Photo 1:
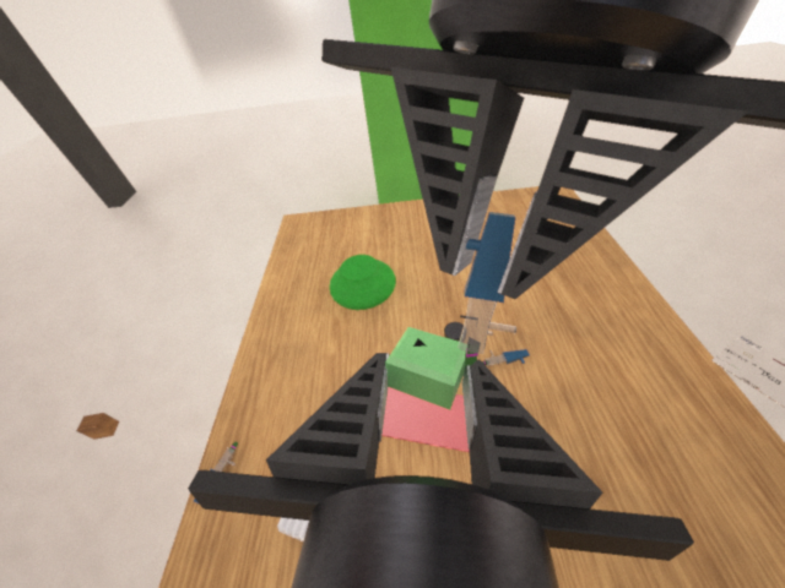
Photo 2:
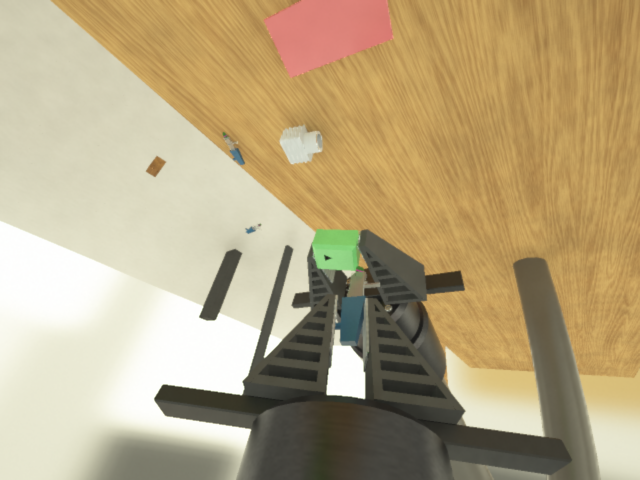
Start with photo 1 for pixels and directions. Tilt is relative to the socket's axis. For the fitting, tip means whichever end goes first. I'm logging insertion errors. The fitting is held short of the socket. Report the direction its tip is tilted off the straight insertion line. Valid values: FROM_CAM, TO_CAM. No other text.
TO_CAM
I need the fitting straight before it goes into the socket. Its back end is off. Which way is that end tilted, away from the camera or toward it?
Away from the camera.
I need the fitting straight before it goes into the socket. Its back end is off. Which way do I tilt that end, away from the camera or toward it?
Toward the camera.
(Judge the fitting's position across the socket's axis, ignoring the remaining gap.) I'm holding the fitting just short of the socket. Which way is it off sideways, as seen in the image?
Right.
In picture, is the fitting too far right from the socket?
Yes
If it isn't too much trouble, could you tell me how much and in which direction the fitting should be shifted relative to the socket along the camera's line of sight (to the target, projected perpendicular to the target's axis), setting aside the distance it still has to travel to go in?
9.1 mm away from the camera
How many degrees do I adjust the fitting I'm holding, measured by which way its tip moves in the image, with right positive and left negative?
3°
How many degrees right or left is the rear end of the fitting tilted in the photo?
3° right.
